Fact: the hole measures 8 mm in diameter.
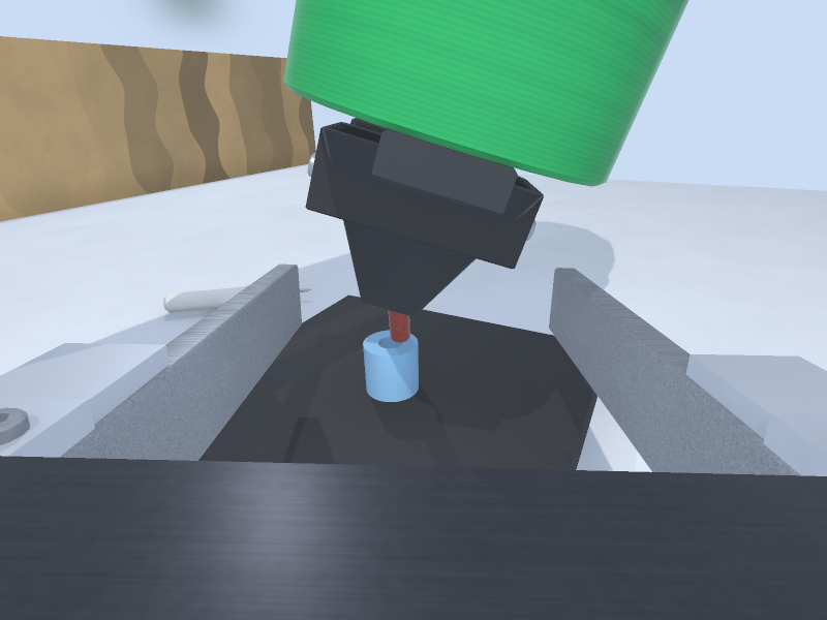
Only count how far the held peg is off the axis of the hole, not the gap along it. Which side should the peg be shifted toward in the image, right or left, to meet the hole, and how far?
Left, 3.2 mm
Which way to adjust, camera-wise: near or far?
Near.
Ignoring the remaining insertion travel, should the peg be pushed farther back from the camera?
No.
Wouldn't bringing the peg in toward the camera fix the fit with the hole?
Yes
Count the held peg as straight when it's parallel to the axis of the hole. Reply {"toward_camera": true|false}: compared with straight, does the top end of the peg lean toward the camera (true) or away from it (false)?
{"toward_camera": true}
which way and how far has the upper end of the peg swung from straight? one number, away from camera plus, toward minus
-21°
